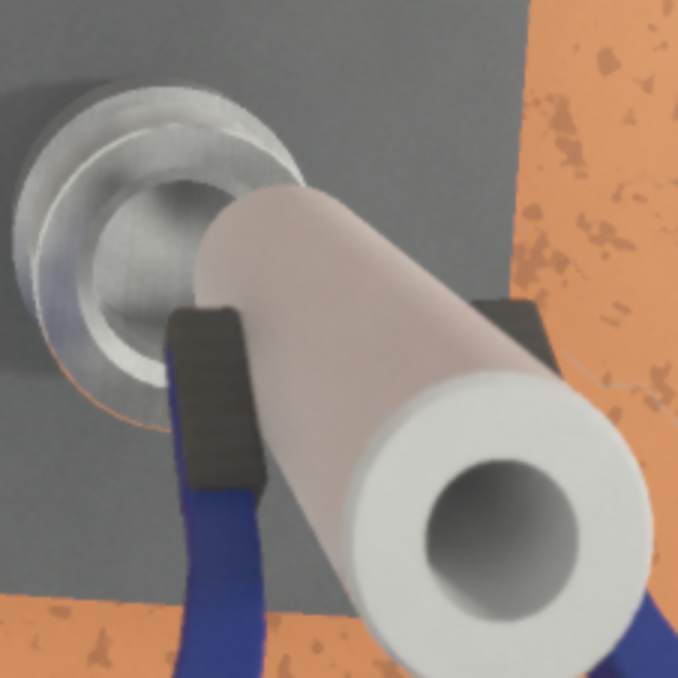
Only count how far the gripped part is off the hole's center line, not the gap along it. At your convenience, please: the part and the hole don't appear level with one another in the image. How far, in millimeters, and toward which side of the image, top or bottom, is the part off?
Toward the top, 3 mm
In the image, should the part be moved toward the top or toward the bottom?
Bottom
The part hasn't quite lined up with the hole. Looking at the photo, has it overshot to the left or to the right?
It has overshot to the right.
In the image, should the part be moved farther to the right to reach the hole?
No
